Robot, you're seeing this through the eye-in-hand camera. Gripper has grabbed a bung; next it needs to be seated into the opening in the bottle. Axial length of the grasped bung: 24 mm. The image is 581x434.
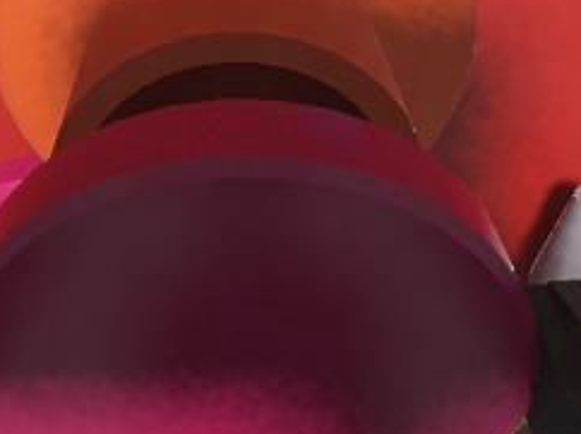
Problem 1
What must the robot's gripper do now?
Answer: It's lined up and straight, so push it straight in.
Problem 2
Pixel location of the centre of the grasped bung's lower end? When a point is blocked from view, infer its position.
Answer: (235, 208)
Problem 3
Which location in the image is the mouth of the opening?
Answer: (236, 198)
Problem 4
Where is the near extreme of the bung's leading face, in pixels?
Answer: (232, 107)
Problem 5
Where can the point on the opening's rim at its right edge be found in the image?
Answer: (392, 194)
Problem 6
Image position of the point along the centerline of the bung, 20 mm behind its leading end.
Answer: (240, 367)
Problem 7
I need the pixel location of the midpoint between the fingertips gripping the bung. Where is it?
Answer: (239, 336)
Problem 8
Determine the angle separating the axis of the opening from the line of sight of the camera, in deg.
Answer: 39.0°
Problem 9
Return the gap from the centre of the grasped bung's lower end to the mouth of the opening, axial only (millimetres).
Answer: 1.6 mm
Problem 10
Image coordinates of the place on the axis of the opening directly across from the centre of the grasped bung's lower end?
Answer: (236, 208)
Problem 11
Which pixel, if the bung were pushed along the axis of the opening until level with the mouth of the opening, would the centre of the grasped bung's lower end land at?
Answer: (235, 199)
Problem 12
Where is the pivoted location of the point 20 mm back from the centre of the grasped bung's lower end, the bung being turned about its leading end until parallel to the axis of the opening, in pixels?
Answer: (240, 367)
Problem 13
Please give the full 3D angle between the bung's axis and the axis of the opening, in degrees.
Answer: 0.1°
